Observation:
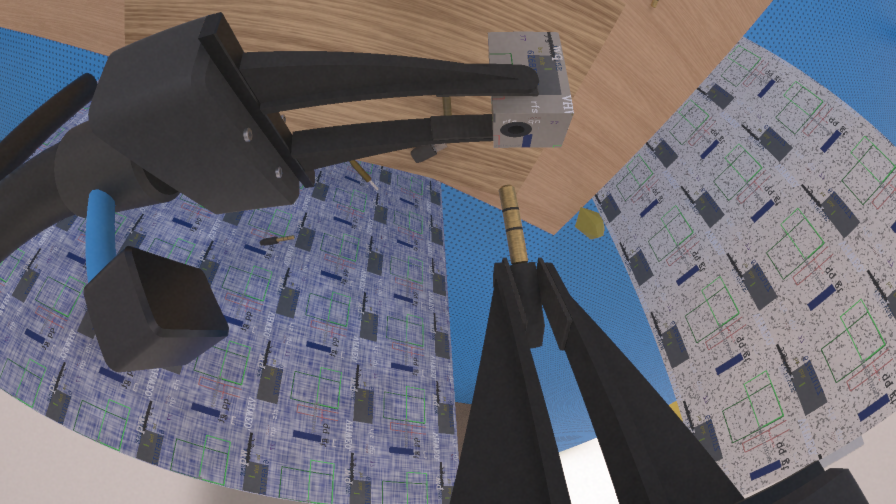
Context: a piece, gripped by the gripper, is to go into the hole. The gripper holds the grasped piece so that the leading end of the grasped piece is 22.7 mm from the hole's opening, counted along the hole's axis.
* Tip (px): [506, 186]
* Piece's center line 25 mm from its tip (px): [517, 251]
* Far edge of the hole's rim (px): [516, 133]
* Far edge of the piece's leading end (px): [506, 188]
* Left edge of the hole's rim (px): [507, 130]
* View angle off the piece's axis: 72°
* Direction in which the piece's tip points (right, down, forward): [-0.13, -0.98, 0.17]
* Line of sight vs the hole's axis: 61°
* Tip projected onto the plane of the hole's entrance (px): [503, 133]
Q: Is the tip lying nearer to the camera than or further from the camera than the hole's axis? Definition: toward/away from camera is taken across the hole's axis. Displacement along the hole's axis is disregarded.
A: Further
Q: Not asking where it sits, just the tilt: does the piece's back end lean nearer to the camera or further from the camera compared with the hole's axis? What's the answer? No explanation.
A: Further
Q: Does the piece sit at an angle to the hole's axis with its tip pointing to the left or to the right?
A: Left
